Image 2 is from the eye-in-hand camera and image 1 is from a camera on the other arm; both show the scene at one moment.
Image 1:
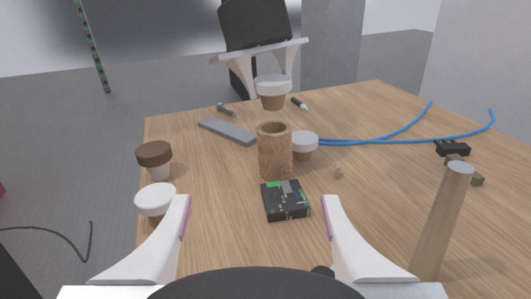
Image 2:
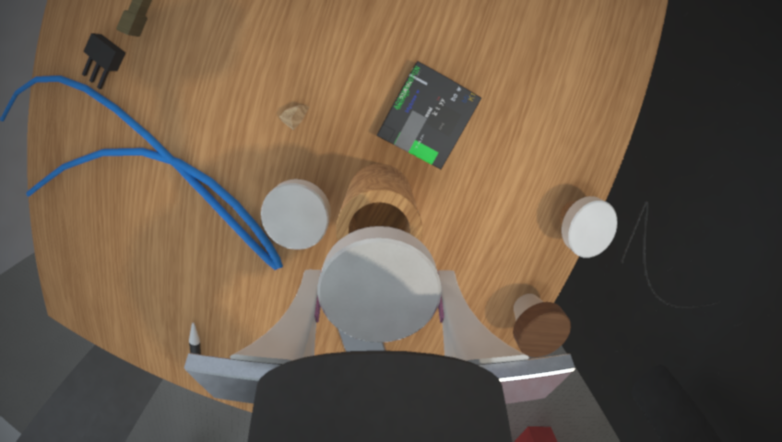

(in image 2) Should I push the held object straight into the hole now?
Yes. It's lined up and straight, so push it straight in.
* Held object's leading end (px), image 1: [273, 107]
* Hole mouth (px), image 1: [273, 127]
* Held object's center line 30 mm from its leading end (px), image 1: [272, 81]
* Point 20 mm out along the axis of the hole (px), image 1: [273, 112]
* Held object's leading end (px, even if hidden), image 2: [379, 254]
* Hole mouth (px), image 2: [379, 231]
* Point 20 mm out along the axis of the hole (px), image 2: [379, 248]
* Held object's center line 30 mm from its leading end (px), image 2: [379, 292]
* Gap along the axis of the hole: 26 mm
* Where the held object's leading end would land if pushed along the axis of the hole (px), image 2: [379, 231]
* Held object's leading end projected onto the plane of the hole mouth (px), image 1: [273, 127]
